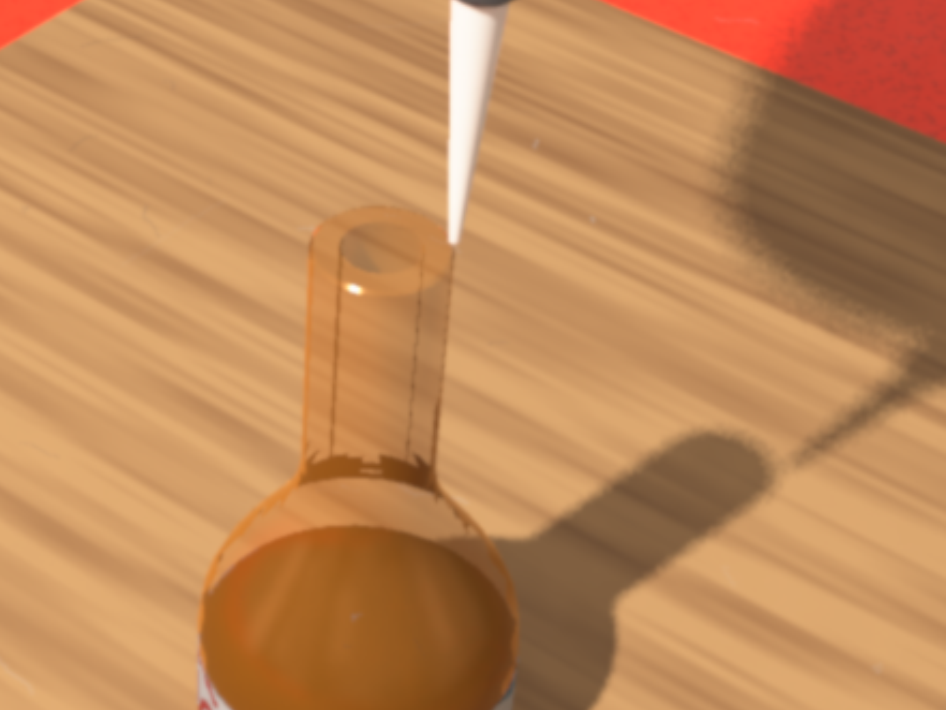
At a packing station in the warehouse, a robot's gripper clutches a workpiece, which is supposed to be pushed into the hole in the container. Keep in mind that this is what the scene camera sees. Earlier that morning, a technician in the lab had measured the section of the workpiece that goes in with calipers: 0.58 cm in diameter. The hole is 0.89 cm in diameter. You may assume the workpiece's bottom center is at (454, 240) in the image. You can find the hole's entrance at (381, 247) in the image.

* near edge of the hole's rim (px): (379, 273)
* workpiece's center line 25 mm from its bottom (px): (476, 32)
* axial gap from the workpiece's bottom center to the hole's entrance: 2.2 mm
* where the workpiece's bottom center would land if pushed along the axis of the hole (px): (453, 256)
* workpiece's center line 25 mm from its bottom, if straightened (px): (472, 34)

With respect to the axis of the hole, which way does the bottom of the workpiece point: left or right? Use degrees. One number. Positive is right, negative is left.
-1

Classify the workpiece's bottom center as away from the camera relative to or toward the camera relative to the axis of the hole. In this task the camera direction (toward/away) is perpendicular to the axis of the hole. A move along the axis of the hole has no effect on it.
toward

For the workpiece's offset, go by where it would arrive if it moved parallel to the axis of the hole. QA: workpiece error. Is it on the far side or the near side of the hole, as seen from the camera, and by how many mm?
Near side, 0.8 mm
